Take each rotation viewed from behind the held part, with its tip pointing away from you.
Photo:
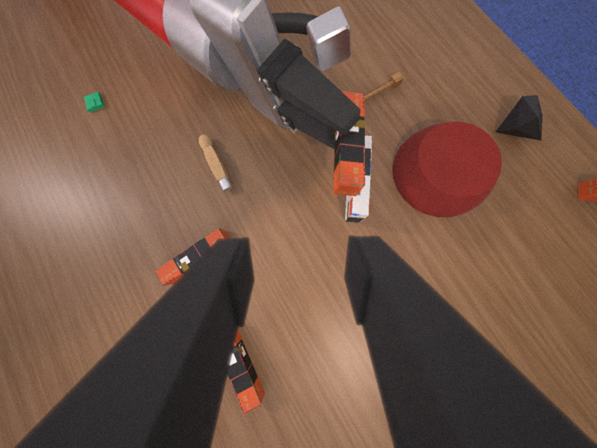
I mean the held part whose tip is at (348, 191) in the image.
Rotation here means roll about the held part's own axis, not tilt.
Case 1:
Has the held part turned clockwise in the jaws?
No
